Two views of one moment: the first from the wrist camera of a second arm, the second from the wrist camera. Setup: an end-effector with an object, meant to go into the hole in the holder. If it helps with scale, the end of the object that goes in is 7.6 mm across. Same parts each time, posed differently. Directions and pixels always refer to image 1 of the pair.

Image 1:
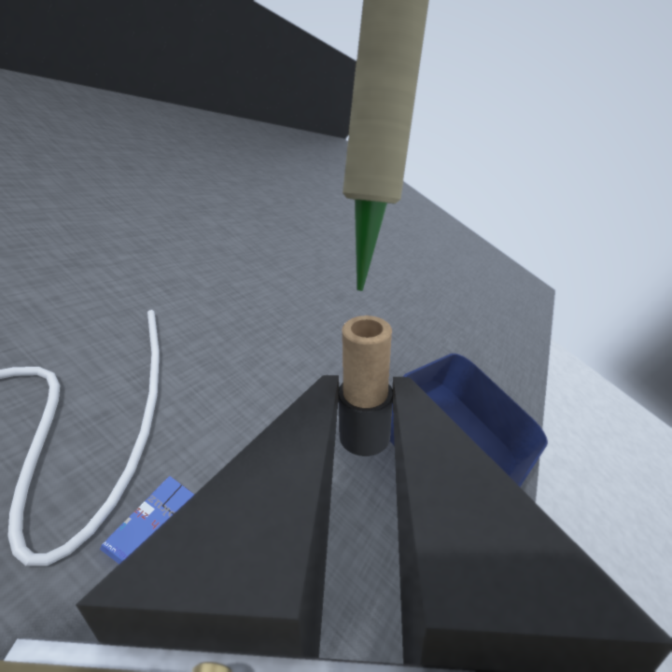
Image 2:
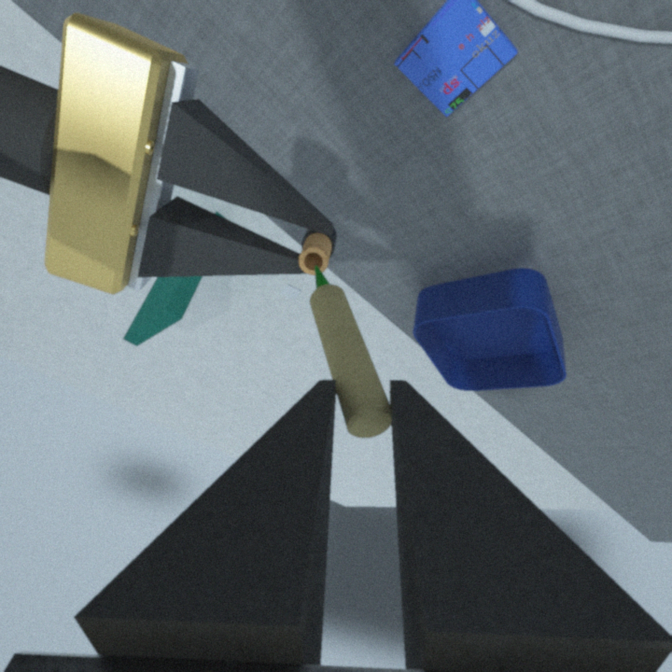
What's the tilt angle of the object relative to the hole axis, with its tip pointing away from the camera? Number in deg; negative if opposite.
-19.9
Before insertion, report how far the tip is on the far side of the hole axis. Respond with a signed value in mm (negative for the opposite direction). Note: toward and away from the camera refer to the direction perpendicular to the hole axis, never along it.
1.6
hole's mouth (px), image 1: (366, 328)
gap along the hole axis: 9.9 mm

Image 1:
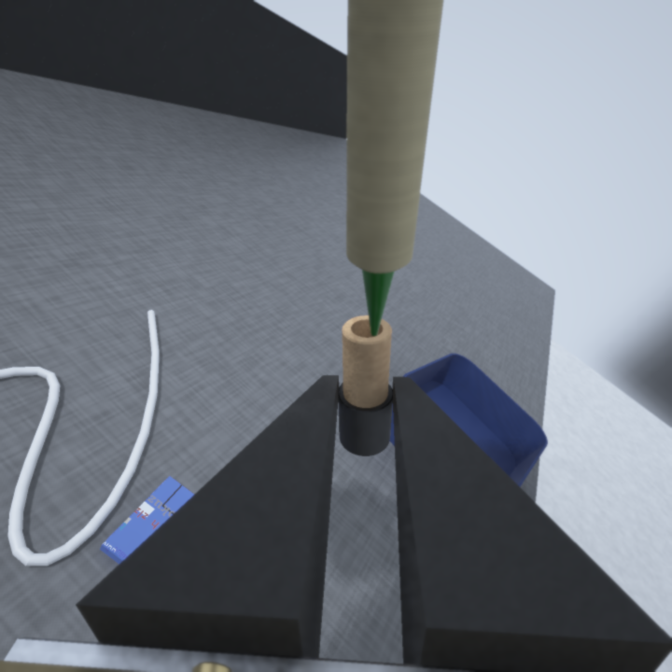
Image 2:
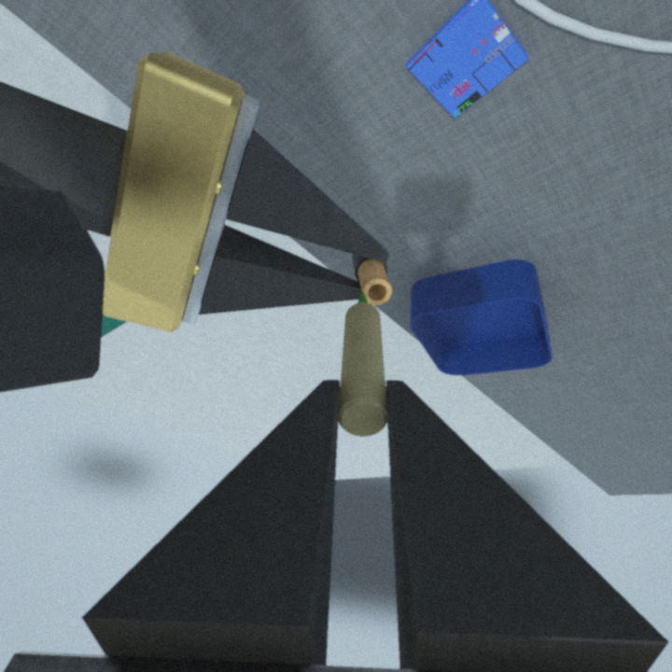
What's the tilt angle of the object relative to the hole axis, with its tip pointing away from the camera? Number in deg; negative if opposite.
5.9
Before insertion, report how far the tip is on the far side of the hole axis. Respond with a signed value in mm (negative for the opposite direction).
-6.4
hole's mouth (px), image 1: (366, 328)
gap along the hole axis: 2.8 mm

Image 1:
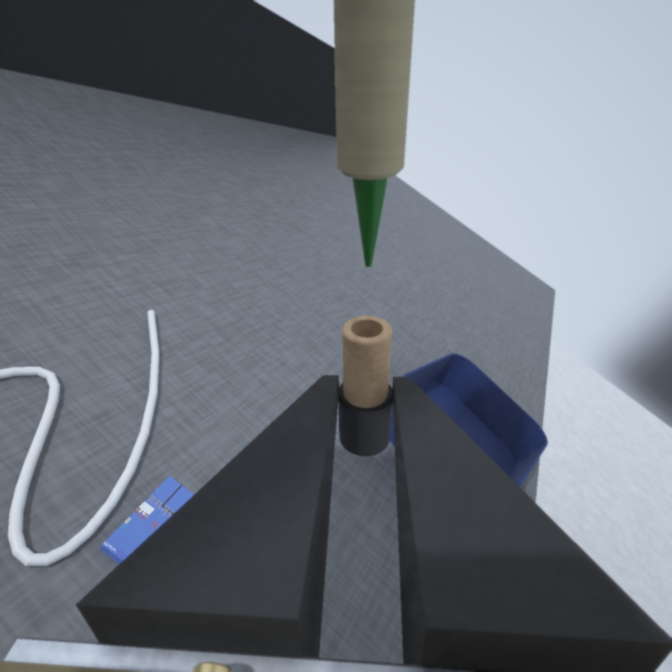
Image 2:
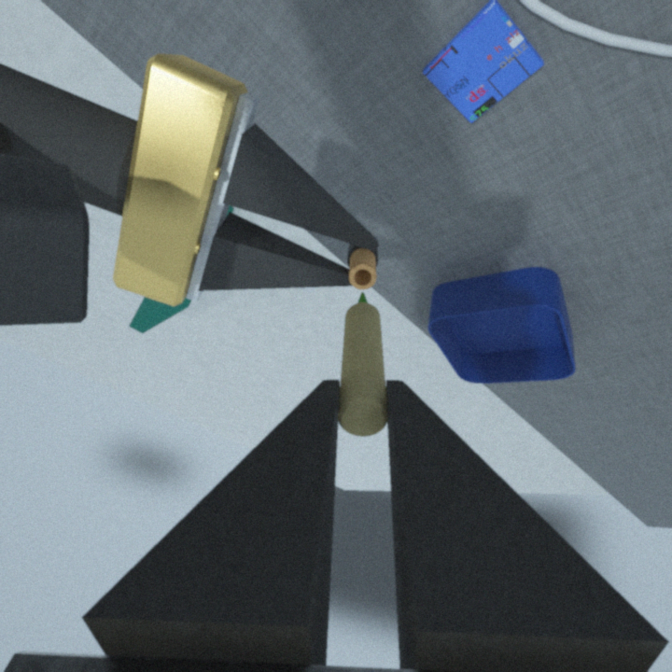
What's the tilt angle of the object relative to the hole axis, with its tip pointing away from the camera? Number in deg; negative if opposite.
0.0
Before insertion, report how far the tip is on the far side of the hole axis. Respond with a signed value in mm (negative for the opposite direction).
0.0
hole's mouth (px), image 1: (366, 328)
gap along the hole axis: 17.2 mm

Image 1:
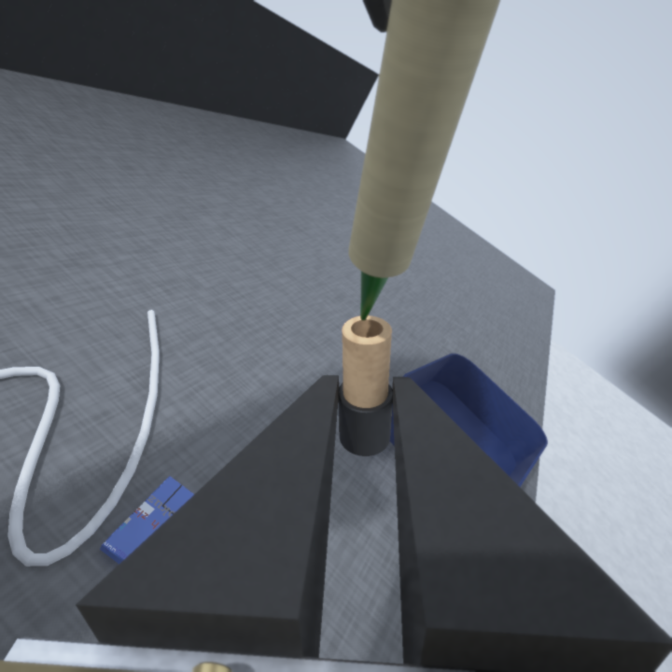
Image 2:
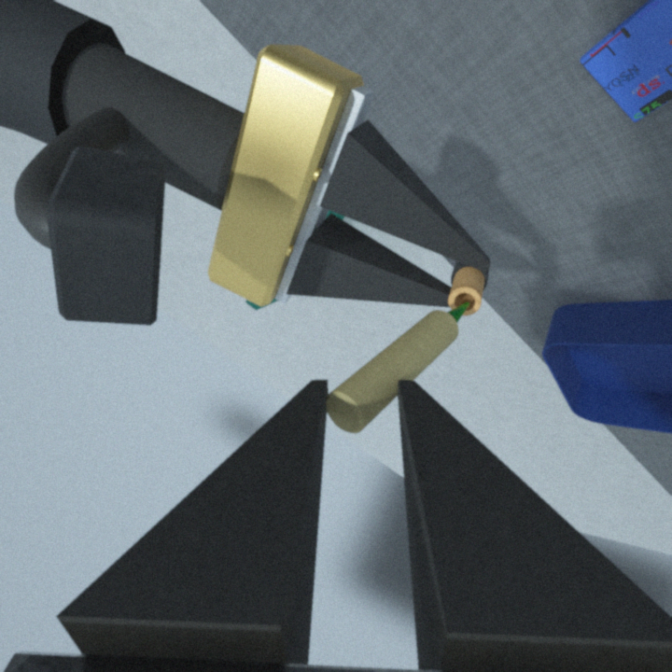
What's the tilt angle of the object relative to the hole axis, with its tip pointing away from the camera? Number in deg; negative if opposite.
17.9
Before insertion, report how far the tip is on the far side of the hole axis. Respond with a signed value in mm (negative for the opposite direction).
0.9
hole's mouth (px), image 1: (366, 328)
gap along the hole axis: 2.3 mm
